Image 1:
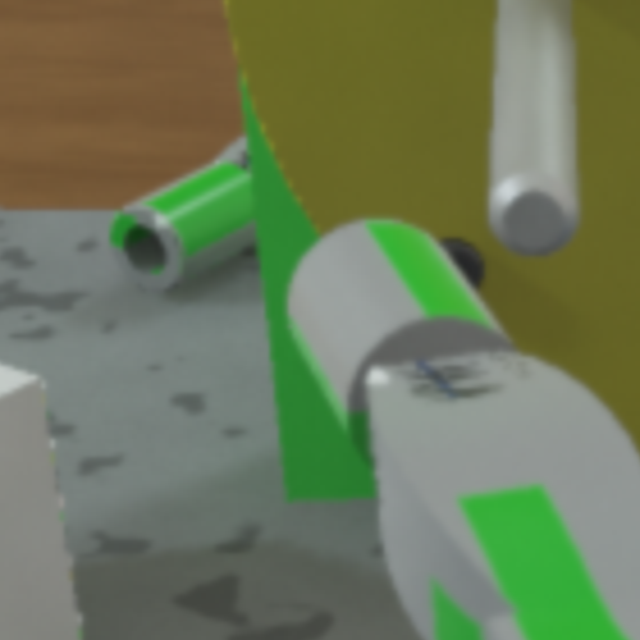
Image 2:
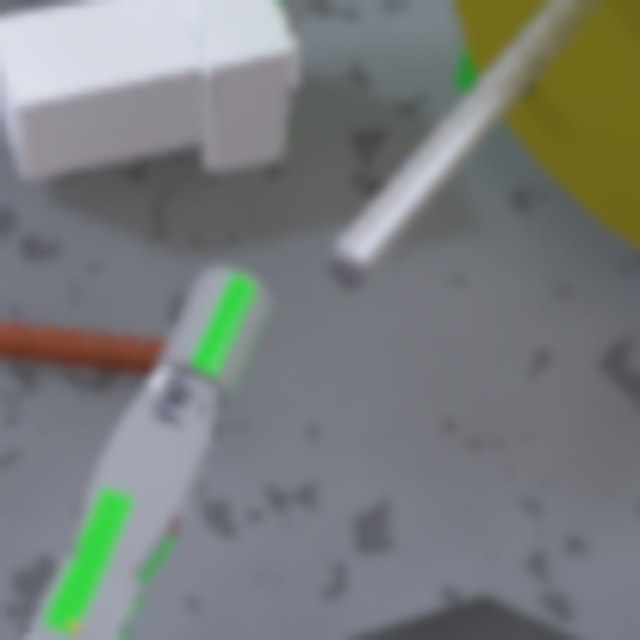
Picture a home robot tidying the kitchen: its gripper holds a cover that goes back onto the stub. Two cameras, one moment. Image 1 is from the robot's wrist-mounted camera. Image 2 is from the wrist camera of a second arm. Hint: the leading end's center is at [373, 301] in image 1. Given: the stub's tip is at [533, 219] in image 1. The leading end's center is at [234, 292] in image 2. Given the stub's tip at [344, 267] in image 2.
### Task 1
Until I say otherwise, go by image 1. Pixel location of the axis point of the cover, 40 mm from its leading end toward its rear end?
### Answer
[563, 598]

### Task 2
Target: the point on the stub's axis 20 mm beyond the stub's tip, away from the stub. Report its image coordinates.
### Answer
[533, 347]

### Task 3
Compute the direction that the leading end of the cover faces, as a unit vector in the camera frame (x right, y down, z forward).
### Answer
[-0.33, -0.48, 0.81]

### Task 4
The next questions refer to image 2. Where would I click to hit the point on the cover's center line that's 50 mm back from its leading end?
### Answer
[89, 608]

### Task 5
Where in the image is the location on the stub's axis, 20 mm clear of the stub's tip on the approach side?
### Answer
[255, 369]

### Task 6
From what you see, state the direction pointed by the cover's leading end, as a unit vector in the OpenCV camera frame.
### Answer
[0.40, -0.80, 0.45]

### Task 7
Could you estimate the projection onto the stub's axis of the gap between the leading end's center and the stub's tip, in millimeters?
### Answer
11 mm

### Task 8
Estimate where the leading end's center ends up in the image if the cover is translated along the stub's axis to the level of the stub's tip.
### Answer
[285, 236]

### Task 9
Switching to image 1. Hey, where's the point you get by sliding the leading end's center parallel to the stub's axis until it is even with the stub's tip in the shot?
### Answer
[382, 230]

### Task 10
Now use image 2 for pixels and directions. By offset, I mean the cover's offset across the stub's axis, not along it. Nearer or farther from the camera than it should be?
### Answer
farther

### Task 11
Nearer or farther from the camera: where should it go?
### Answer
nearer

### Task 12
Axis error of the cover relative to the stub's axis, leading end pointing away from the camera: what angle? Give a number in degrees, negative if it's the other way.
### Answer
6

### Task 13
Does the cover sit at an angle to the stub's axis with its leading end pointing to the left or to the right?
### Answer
left

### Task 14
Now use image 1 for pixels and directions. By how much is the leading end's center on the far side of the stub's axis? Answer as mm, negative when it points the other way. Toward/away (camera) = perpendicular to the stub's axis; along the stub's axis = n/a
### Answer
2

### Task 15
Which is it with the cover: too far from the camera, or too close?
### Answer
Too far from the camera, 2 mm.

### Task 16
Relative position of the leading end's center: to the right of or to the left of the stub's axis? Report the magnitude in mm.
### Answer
left, 9 mm

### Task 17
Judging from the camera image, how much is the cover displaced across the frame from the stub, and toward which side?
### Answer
9 mm toward the left
